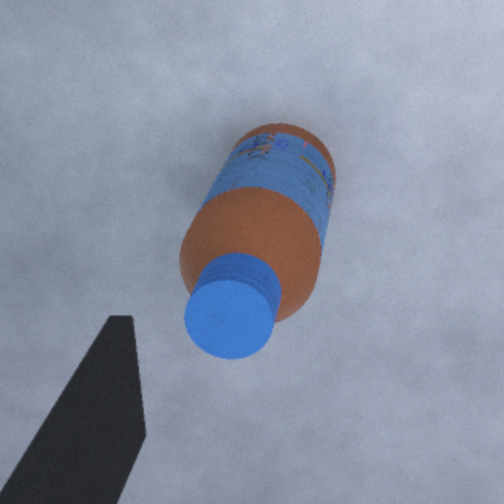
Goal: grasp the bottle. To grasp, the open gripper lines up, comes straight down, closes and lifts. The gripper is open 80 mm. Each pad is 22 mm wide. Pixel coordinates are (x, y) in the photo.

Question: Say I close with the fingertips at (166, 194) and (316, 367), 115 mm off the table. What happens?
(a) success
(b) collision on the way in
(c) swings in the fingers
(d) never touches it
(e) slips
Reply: a
